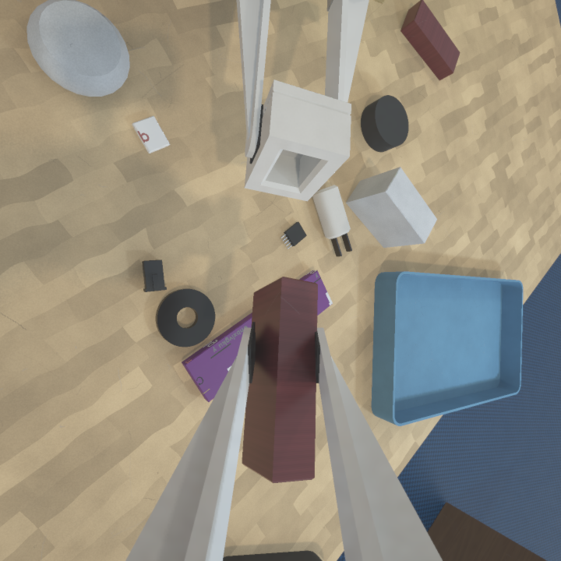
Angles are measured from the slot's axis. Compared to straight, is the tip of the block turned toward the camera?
No
